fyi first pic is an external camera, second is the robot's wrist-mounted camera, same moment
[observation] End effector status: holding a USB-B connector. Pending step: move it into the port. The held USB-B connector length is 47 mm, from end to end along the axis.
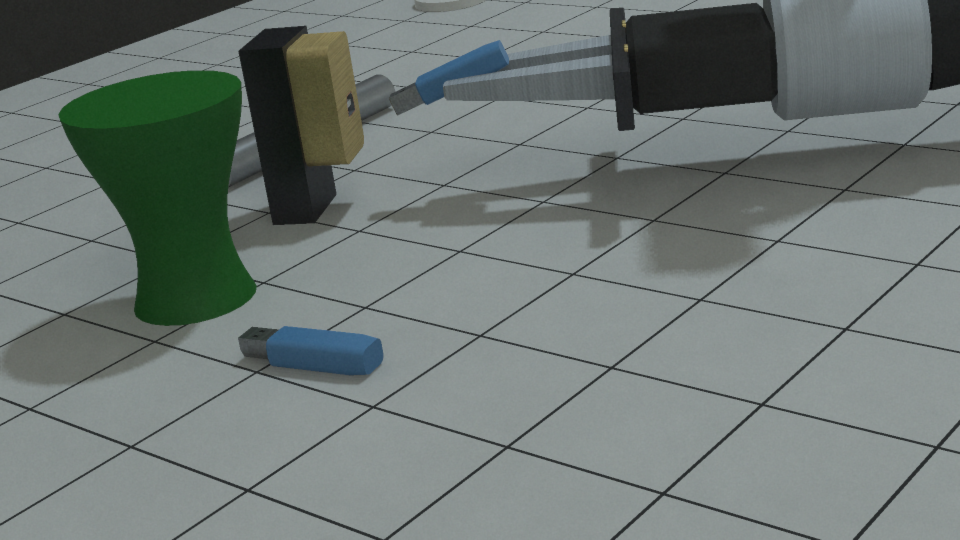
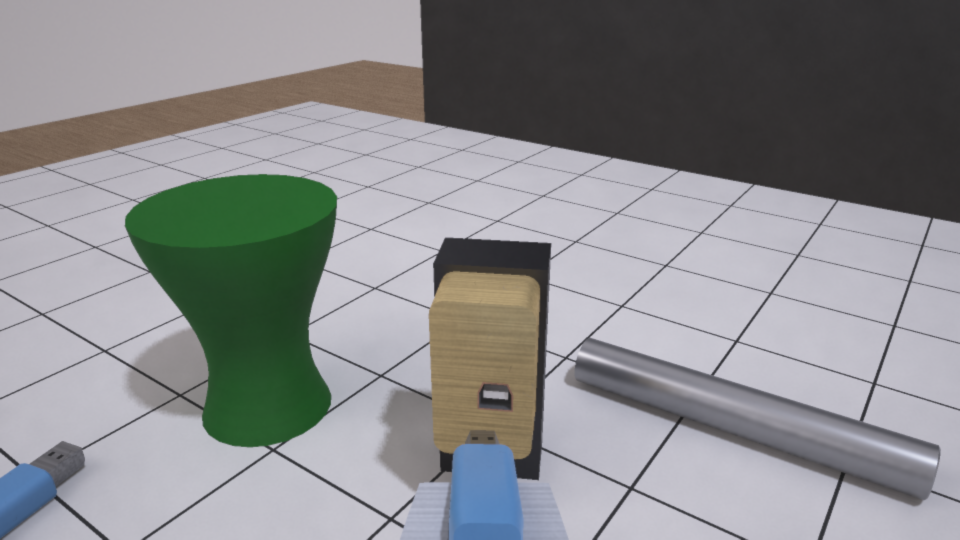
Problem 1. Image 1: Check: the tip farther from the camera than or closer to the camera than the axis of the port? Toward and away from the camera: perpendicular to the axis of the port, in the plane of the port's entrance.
closer
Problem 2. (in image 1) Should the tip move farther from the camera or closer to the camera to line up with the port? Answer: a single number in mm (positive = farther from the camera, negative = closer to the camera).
0.7
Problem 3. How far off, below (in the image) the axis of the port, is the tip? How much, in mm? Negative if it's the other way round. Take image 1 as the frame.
1.3
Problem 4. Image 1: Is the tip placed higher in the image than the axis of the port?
no
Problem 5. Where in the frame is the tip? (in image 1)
(393, 104)
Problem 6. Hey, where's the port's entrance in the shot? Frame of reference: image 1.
(350, 103)
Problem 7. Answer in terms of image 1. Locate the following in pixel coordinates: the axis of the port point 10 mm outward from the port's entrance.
(375, 102)
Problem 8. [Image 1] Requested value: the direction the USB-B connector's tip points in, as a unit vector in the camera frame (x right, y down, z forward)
[-0.89, 0.40, 0.21]
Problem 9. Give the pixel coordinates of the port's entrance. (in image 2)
(495, 396)
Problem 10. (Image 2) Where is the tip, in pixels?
(482, 444)
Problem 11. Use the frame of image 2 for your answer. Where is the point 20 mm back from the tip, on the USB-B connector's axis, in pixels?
(483, 480)
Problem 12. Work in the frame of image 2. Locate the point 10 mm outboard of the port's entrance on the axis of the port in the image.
(490, 421)
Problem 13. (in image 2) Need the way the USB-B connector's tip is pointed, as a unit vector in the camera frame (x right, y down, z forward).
[-0.02, -0.11, 0.99]
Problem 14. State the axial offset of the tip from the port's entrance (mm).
17.5
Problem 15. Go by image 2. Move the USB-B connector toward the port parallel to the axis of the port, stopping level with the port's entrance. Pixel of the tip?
(491, 399)
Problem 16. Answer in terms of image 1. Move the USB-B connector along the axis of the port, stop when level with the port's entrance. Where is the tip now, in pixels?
(350, 107)
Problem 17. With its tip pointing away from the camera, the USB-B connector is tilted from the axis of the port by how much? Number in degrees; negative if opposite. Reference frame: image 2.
21
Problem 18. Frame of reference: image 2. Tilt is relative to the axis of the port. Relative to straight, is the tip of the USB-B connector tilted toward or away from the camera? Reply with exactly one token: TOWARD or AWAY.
AWAY
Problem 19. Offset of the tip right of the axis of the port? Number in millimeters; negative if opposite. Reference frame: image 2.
-0.9
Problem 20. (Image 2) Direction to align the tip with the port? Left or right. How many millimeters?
0.9 mm right
